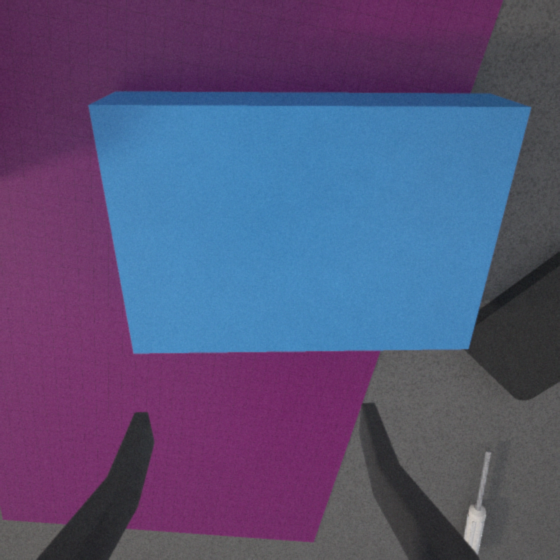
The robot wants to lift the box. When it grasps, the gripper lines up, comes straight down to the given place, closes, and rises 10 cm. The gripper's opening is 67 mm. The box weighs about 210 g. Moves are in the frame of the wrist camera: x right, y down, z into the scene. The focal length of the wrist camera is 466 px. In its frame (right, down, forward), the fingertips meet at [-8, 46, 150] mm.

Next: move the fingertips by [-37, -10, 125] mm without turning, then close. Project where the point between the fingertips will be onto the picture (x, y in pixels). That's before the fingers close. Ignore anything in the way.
[203, 341]

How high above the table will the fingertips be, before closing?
12 mm

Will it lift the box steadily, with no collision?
No
